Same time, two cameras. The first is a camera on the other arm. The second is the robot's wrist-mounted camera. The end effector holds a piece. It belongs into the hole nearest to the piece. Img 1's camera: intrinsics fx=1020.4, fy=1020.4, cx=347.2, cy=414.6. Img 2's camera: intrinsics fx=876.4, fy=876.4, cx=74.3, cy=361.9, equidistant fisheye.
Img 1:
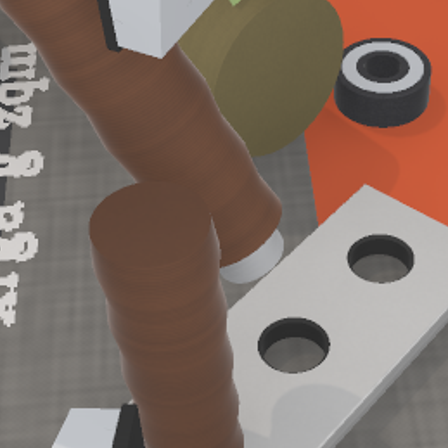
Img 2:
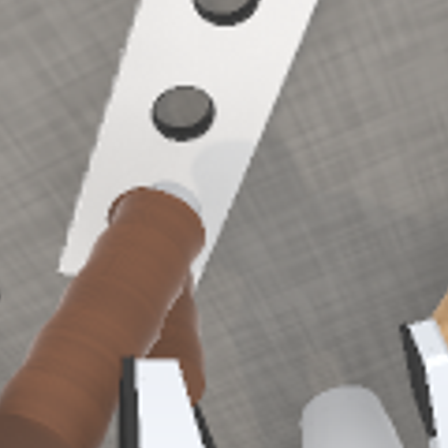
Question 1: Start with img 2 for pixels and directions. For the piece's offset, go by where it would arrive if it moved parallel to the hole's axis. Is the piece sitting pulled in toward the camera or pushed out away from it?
Pushed out away from the camera, 4.0 mm.

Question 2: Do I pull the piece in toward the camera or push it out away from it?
Pull it in toward the camera, 4.0 mm.

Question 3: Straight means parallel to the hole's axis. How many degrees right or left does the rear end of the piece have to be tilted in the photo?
25° right.

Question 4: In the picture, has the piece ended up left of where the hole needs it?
Yes

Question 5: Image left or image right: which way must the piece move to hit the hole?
Image right

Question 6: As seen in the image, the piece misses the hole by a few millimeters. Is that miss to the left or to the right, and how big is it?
To the left, 4.8 mm
